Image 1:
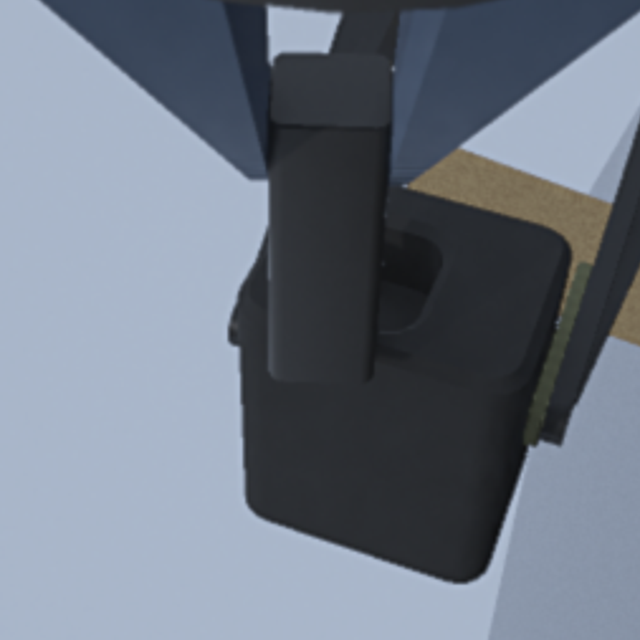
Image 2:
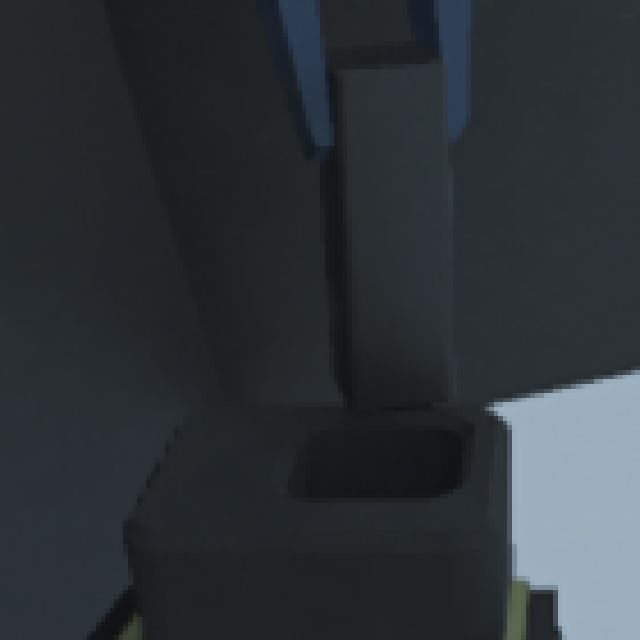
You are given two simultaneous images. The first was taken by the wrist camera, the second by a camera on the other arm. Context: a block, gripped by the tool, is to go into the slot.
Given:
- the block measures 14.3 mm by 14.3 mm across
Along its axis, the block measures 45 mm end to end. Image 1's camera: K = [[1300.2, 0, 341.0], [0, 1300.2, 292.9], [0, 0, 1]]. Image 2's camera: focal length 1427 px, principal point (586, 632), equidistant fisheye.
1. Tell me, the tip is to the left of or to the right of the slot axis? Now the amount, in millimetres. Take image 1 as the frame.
left, 5.6 mm
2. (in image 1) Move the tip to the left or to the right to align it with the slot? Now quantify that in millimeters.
right, 5.6 mm
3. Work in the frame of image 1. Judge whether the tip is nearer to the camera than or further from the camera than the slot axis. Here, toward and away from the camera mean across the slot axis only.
nearer
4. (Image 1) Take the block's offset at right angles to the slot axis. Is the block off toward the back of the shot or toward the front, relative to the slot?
Toward the front
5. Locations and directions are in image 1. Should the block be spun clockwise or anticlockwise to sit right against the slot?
clockwise
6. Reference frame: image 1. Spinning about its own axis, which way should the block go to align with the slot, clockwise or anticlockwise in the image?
It should go clockwise.
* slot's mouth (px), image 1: (365, 264)
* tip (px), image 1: (322, 344)
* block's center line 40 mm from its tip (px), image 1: (330, 120)
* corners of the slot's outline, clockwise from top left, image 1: (325, 202), (452, 237), (409, 333), (274, 292)
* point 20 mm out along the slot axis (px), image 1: (372, 163)
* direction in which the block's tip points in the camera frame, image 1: [-0.03, 0.69, 0.73]
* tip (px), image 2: (392, 386)
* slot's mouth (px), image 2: (375, 453)
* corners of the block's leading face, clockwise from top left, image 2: (330, 373), (431, 358), (458, 400), (350, 417)
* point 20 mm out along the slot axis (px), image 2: (366, 300)
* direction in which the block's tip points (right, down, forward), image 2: [-0.02, 0.82, 0.57]
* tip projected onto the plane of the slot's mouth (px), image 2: (392, 391)
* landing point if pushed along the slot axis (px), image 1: (322, 348)
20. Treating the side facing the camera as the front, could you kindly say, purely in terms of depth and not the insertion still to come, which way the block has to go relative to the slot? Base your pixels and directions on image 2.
Toward the front
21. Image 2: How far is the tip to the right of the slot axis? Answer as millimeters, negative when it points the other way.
2.6
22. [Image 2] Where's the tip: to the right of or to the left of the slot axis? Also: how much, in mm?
right, 2.6 mm
